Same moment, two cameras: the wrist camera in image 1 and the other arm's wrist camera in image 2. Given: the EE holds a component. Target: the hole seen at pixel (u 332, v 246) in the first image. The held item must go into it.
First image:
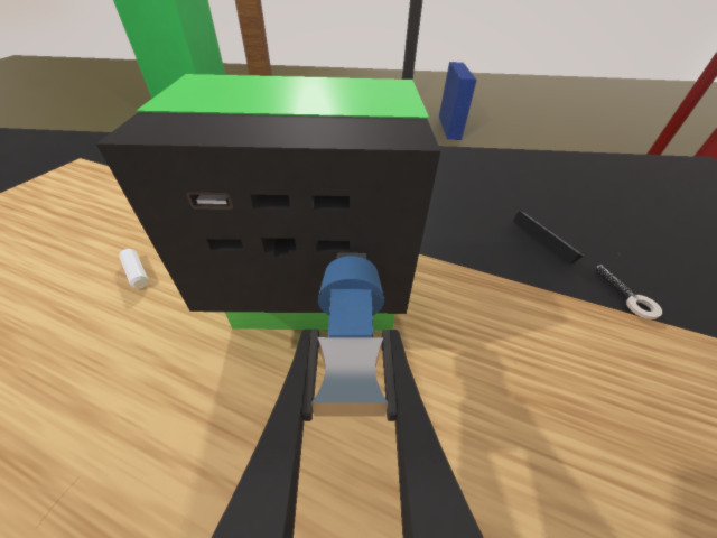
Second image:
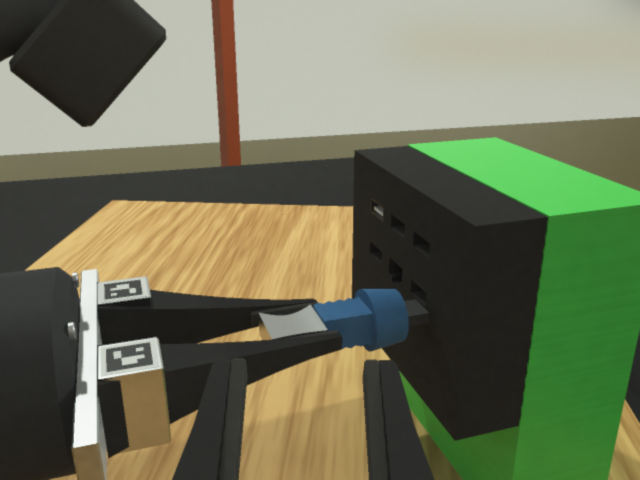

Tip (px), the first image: (351, 256)
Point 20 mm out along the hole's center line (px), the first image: (329, 285)
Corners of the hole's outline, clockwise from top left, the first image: (315, 240), (349, 240), (349, 252), (316, 251)
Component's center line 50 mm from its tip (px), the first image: (350, 381)
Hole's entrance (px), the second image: (418, 292)
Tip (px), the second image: (422, 310)
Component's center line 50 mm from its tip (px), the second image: (287, 332)
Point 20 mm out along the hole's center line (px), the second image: (367, 300)
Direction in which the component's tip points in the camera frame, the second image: [0.95, -0.12, 0.29]
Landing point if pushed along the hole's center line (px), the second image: (426, 310)
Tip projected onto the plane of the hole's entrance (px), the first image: (351, 253)
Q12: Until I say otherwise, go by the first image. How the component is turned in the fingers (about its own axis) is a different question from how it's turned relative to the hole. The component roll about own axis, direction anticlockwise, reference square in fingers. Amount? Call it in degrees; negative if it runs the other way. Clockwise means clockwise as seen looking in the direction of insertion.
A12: 0
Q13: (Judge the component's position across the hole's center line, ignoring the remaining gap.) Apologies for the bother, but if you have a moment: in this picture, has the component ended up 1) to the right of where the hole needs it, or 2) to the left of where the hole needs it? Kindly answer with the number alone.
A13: 1
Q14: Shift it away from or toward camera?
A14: Toward
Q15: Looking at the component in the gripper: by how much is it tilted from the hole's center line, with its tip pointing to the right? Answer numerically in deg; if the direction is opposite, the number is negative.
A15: 0
